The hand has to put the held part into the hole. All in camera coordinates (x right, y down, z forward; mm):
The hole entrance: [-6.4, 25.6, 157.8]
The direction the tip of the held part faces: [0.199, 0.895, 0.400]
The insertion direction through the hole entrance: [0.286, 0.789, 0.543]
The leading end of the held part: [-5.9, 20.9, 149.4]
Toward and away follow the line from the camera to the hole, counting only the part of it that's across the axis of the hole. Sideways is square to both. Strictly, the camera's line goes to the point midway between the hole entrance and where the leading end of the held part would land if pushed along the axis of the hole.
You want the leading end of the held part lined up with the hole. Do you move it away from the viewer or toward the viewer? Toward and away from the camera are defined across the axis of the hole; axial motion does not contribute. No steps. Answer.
away
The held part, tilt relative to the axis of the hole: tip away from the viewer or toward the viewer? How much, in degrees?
8° toward
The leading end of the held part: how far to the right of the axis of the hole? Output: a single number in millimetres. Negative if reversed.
+1.4
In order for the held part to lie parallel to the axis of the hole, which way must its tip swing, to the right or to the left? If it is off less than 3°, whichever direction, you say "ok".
right
